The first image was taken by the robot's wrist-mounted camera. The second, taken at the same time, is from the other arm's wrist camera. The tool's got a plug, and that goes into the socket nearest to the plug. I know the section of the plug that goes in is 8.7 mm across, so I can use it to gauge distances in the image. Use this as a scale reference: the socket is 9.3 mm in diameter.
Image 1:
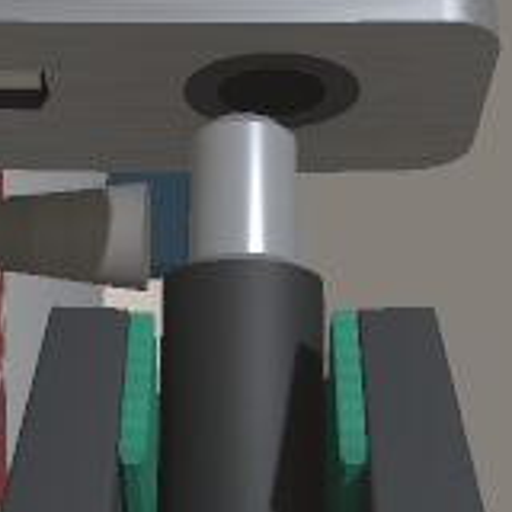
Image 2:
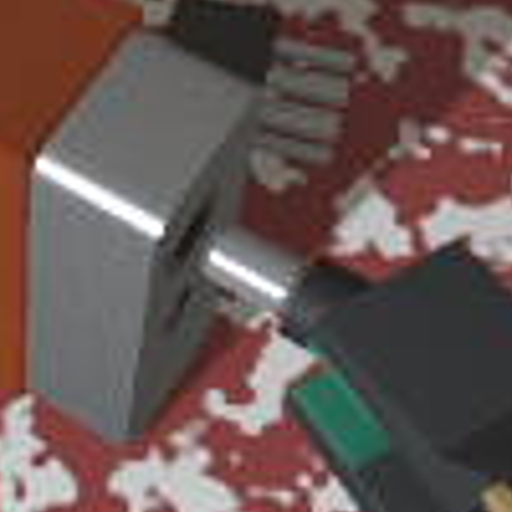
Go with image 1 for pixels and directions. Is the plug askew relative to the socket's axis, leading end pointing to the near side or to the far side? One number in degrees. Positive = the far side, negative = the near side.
0

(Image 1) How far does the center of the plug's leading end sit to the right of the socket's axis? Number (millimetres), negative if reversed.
-2.4

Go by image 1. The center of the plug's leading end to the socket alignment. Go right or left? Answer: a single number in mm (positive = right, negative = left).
2.4

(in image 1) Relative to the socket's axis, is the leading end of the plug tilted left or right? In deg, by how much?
0°

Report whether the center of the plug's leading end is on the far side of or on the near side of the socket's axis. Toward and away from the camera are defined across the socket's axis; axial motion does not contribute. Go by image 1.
Far side

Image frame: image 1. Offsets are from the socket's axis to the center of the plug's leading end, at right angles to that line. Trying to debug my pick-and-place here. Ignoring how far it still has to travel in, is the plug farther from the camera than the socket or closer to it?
Farther
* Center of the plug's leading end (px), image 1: [243, 128]
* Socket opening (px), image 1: [271, 92]
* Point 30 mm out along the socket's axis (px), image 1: [274, 440]
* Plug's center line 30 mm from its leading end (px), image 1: [242, 478]
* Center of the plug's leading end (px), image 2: [211, 245]
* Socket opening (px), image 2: [192, 234]
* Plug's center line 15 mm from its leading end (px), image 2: [305, 297]
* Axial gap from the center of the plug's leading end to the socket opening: 2.7 mm
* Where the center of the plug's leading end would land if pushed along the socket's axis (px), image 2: [195, 236]
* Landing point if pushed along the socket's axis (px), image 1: [243, 99]
